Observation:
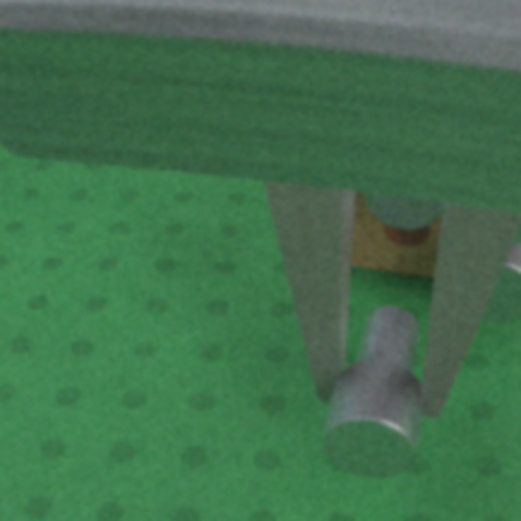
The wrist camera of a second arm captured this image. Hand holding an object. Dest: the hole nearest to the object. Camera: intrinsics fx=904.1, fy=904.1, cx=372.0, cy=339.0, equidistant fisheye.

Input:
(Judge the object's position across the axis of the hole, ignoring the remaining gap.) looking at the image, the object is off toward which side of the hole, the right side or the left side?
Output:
the right side
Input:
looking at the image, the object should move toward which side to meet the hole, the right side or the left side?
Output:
the left side
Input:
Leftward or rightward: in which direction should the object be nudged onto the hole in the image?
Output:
Leftward
